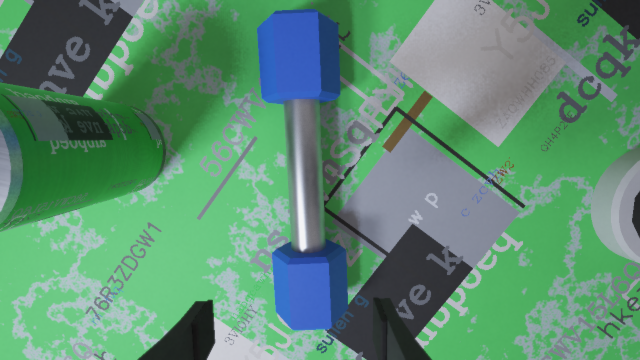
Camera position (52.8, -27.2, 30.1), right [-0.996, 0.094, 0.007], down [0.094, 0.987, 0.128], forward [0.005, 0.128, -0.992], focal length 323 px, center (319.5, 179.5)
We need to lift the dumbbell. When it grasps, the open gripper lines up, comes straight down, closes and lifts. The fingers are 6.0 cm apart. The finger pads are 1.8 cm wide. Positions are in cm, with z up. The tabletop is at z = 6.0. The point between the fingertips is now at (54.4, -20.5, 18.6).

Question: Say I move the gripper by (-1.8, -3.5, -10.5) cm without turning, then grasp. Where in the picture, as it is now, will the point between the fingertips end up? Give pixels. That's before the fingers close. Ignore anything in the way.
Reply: (325, 184)

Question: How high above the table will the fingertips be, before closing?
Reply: 2.1 cm

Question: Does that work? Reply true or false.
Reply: true

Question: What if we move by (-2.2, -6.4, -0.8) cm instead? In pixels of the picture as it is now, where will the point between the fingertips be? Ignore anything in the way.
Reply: (336, 146)

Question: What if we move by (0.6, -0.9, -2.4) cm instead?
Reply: (283, 272)

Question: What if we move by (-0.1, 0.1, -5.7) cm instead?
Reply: (302, 265)

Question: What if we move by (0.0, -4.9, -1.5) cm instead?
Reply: (283, 186)
